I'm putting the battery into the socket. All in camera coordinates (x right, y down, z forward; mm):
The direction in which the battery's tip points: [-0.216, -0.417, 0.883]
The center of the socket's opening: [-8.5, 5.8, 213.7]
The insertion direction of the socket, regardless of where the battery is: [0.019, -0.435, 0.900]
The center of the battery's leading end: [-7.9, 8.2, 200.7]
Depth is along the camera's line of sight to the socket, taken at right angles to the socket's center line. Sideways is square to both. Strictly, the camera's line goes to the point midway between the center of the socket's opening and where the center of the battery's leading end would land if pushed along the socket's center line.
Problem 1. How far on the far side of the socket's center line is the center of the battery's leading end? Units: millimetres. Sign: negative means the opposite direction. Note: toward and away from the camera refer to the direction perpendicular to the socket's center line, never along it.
-4
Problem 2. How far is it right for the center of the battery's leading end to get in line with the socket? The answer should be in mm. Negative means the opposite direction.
0
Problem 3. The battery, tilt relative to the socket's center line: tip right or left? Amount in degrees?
left, 13°
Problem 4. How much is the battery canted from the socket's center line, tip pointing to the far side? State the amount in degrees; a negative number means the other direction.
2
